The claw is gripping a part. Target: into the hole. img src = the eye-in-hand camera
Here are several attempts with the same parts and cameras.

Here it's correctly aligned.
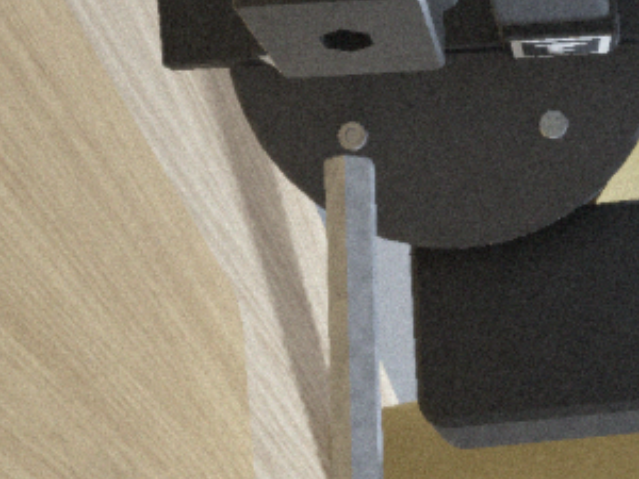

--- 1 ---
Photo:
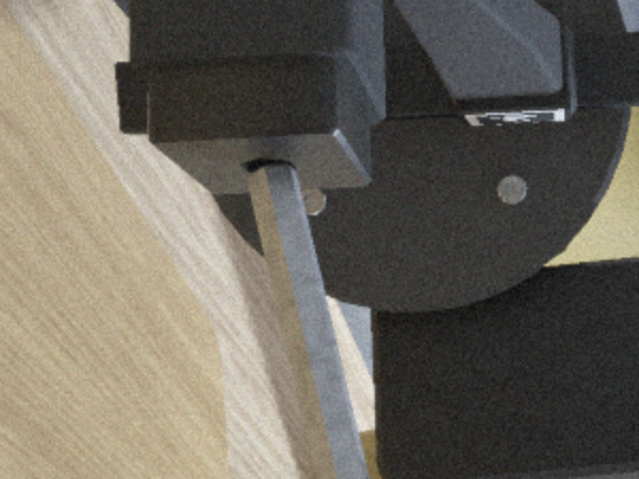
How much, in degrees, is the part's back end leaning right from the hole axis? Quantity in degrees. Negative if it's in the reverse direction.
12
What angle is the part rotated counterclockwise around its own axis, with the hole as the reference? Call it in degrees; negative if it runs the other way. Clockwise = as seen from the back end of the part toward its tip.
0
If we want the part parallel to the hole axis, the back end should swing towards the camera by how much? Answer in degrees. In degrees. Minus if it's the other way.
-3
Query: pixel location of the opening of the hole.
(268, 166)
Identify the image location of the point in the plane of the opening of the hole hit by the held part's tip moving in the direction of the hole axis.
(270, 161)

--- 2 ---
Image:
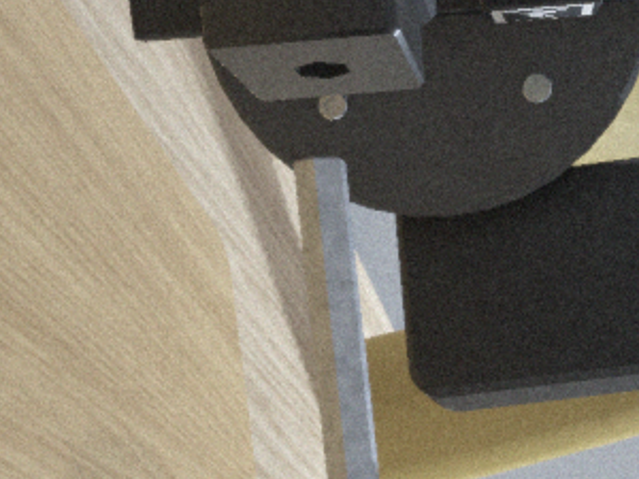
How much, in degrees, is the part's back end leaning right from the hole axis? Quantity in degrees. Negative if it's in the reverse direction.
2
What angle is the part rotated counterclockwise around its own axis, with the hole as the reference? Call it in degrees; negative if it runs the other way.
0
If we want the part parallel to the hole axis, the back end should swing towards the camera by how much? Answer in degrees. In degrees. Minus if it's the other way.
3
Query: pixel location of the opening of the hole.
(322, 70)
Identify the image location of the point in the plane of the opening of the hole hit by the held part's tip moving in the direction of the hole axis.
(312, 60)

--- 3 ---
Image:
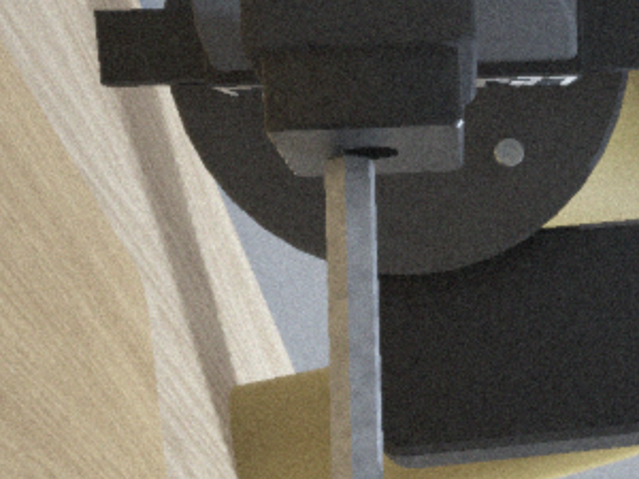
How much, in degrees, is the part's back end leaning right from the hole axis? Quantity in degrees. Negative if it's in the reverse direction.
-1
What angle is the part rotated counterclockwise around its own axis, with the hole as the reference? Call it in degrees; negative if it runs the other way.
6
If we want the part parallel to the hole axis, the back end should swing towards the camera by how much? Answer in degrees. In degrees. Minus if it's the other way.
-4
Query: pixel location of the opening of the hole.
(371, 152)
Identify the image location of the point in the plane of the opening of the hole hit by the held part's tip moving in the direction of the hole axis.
(349, 157)

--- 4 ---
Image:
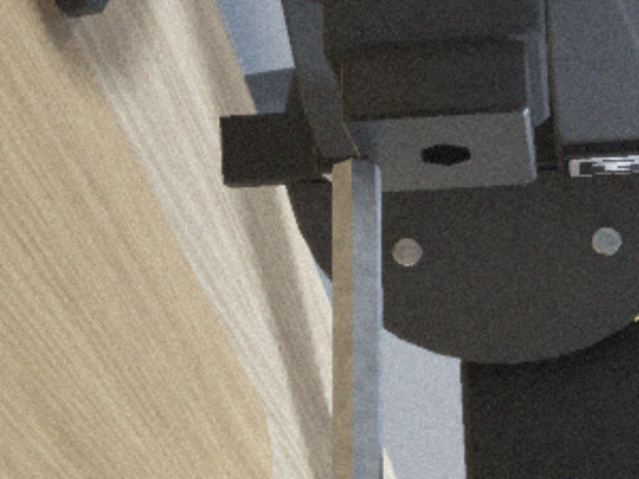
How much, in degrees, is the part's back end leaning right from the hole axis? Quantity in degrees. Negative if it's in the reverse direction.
0
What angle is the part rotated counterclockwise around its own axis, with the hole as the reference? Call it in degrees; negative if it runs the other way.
0
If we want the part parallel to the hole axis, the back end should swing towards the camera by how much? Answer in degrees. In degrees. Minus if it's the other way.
0
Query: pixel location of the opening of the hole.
(445, 155)
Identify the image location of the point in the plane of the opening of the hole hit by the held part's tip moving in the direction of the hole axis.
(356, 162)

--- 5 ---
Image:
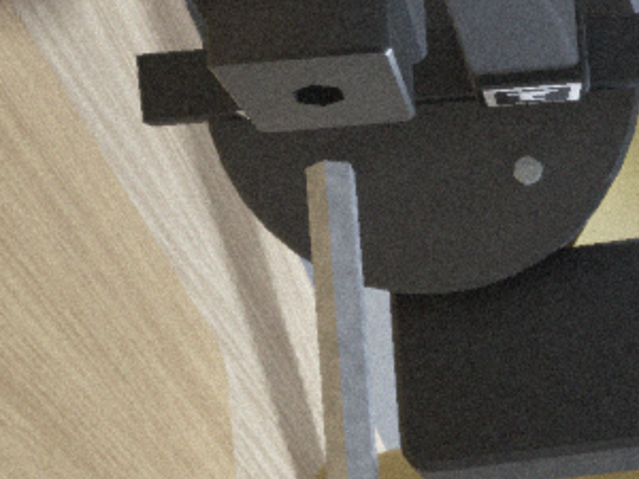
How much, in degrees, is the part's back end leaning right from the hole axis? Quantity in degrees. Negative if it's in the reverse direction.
2
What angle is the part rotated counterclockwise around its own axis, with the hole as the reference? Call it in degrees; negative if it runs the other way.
1
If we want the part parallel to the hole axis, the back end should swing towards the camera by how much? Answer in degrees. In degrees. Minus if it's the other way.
-3
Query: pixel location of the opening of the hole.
(318, 95)
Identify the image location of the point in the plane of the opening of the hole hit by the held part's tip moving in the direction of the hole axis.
(326, 91)

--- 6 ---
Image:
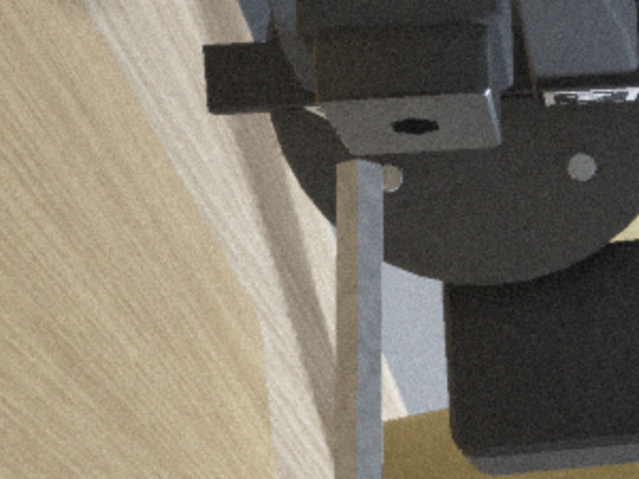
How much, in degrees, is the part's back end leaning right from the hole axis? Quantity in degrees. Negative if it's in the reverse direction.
-1
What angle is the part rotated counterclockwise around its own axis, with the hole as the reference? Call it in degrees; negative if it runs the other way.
-8
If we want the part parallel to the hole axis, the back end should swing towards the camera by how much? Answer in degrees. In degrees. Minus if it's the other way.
-6
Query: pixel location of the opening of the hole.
(414, 126)
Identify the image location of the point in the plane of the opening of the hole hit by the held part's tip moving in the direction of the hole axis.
(358, 108)

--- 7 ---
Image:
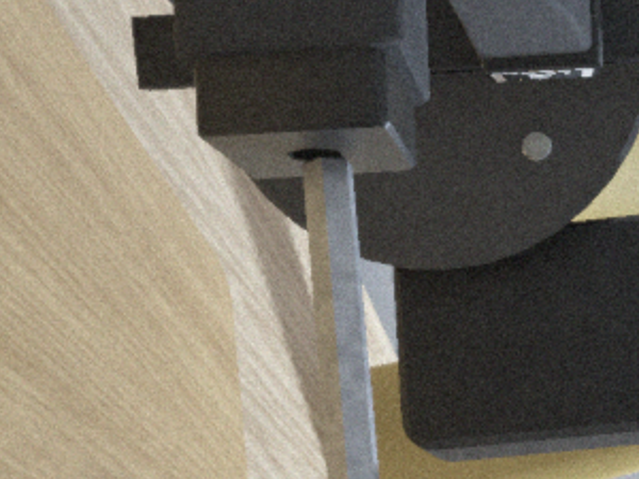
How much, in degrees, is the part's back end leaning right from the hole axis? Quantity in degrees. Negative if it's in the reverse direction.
2
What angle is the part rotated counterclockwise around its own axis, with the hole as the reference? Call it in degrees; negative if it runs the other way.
0
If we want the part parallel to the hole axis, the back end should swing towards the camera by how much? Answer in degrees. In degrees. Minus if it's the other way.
-5
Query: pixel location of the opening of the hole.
(314, 155)
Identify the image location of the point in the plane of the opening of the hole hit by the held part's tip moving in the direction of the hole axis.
(326, 155)
